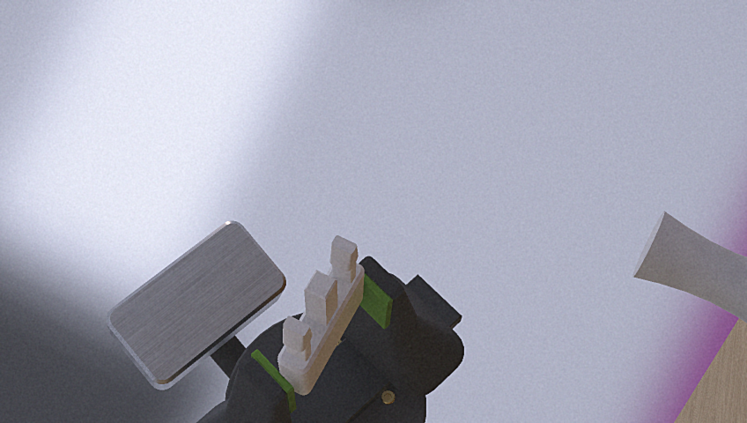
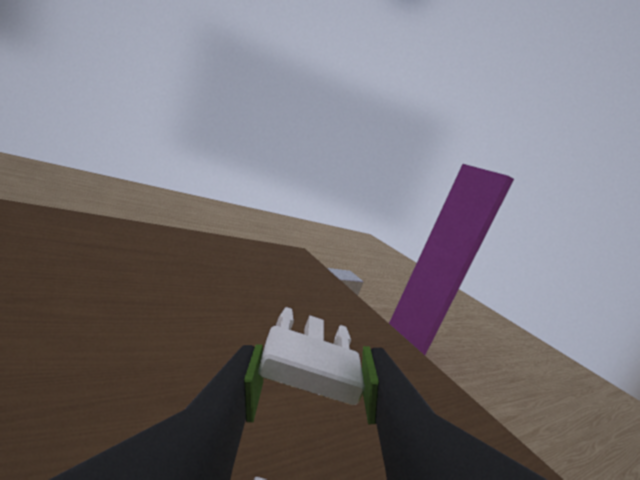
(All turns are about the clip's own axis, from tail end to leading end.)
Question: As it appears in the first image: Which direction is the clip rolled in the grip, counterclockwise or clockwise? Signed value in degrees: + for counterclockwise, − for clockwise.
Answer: +19
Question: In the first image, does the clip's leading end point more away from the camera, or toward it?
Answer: toward
